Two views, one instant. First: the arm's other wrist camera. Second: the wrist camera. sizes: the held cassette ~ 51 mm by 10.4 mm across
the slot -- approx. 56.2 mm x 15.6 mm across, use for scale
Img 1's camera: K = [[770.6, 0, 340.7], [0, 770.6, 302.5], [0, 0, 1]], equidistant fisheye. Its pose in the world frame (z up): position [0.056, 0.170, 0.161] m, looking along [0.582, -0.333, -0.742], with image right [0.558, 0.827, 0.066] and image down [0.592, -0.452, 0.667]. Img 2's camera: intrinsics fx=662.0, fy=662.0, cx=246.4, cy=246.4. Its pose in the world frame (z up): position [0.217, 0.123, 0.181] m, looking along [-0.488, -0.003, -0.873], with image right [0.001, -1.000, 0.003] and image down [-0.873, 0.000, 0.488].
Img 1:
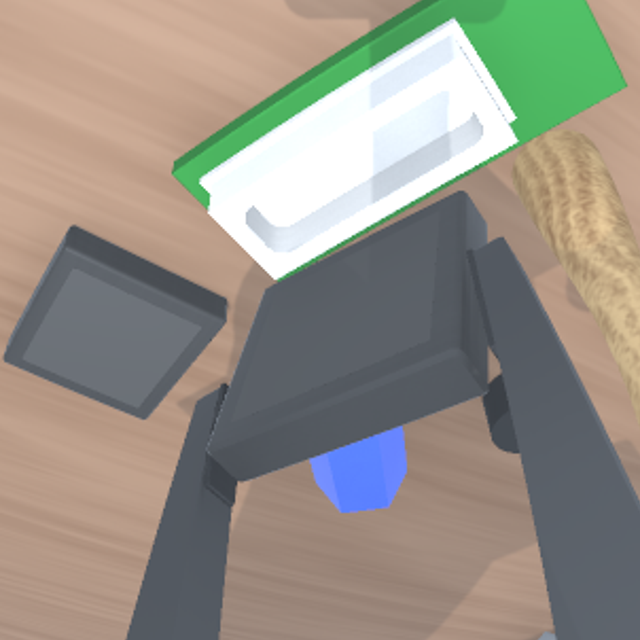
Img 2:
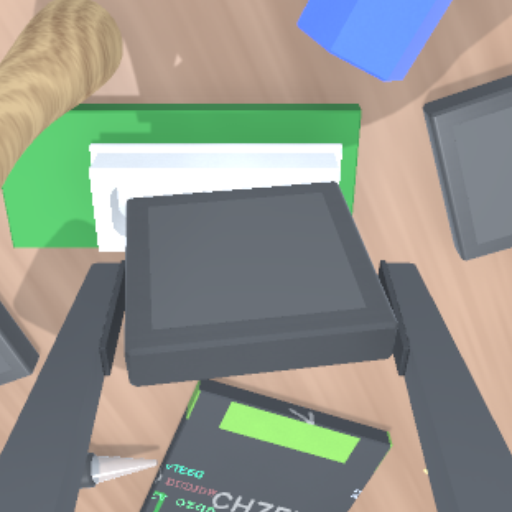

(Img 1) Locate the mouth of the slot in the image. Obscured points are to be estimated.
(361, 175)

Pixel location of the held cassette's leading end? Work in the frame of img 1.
(370, 258)

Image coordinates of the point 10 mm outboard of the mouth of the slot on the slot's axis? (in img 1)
(365, 201)

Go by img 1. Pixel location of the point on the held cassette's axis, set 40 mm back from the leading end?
(343, 390)

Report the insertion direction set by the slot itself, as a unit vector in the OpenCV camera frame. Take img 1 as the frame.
[-0.07, -0.67, 0.74]

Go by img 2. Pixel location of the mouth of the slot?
(215, 211)

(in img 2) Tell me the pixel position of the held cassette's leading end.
(233, 205)

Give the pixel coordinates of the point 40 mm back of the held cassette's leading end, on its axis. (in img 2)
(258, 324)

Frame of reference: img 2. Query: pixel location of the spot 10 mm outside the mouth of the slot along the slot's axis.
(213, 228)

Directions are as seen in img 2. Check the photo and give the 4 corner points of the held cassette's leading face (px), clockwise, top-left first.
(129, 199), (334, 182), (332, 211), (133, 228)

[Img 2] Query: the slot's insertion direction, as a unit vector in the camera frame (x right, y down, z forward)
[0.00, -0.49, 0.87]

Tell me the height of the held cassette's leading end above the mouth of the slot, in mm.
15.4 mm

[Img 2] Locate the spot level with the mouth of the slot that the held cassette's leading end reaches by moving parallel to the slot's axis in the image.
(234, 179)

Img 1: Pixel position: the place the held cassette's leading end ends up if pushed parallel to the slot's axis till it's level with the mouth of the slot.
(364, 215)

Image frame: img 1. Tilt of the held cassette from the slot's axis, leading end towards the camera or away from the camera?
Away

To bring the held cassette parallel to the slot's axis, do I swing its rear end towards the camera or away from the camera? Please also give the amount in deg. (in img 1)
Away, 6°

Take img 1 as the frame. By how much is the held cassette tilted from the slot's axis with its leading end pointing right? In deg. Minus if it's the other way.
+11

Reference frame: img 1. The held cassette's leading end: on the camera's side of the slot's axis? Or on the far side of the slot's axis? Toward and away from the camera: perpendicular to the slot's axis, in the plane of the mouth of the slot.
Far side

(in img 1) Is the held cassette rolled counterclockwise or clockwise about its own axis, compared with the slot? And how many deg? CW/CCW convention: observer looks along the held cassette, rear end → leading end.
Counterclockwise, 1°
